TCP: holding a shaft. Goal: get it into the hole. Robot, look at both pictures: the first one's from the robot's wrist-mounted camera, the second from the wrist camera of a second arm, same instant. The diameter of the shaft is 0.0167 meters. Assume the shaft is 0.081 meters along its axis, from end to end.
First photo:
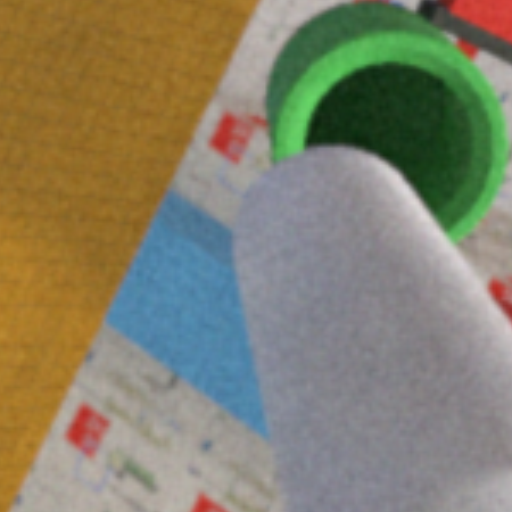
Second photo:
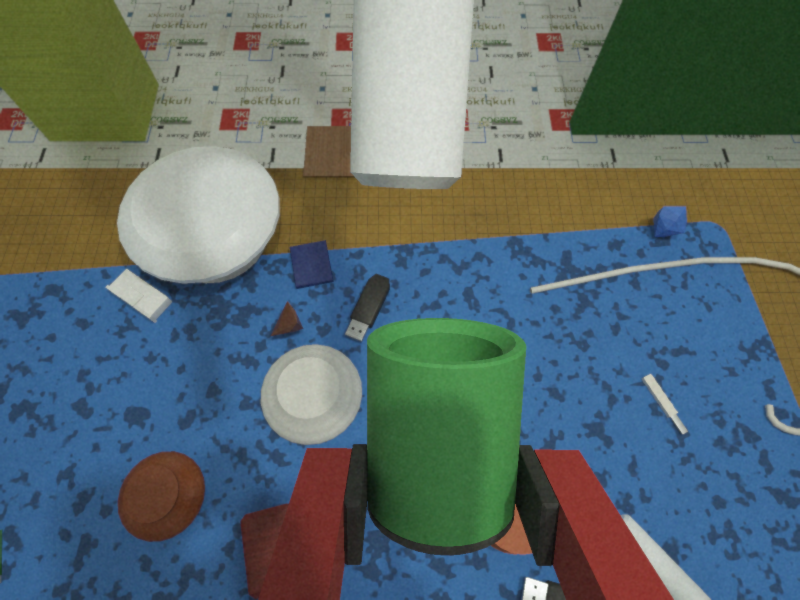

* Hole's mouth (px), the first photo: [390, 149]
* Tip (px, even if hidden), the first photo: [327, 236]
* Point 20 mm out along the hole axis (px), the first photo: [411, 192]
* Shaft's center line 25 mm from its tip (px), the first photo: [361, 314]
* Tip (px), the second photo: [405, 186]
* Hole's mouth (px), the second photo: [445, 337]
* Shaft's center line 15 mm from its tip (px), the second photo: [410, 79]
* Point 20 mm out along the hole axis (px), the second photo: [450, 203]
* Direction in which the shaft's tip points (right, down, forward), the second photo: [-0.04, 0.96, 0.26]
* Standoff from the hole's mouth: 22 mm
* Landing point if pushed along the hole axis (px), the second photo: [403, 327]
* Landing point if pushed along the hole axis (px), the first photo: [314, 182]

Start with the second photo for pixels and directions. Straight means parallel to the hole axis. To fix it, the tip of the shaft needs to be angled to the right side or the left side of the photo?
It needs to be angled to the right side.

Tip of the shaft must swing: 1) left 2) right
2

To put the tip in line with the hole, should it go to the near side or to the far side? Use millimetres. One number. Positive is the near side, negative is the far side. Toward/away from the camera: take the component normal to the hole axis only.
5

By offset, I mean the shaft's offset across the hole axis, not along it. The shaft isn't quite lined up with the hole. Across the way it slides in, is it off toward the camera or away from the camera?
away

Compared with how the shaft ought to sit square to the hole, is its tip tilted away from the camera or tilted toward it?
Away from the camera

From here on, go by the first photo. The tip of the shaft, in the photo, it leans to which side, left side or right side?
left
